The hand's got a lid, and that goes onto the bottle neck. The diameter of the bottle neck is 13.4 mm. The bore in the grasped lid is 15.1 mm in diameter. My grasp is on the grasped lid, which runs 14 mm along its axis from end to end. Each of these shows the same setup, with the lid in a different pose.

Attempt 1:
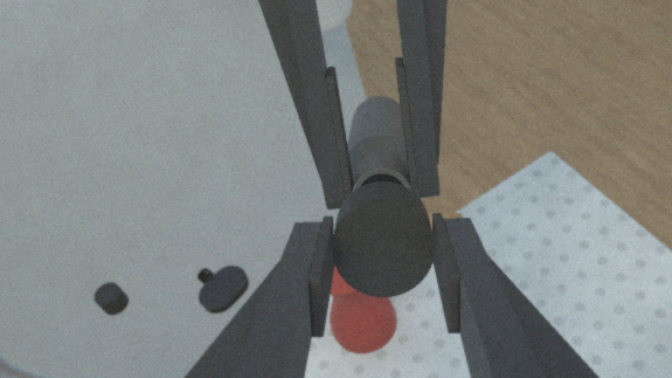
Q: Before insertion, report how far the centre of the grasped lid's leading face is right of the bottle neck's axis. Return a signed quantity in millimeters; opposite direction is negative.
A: 0

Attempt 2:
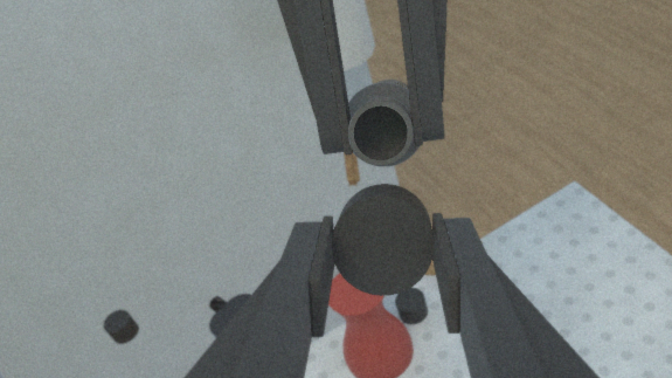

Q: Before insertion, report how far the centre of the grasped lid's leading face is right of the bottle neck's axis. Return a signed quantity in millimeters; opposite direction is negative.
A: 1

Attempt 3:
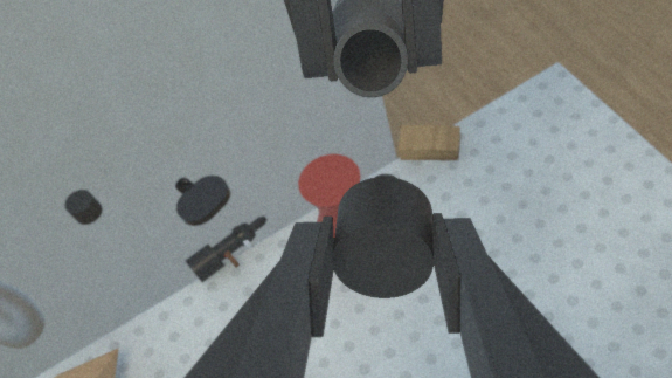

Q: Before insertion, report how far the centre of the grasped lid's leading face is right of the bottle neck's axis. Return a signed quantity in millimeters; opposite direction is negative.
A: 2
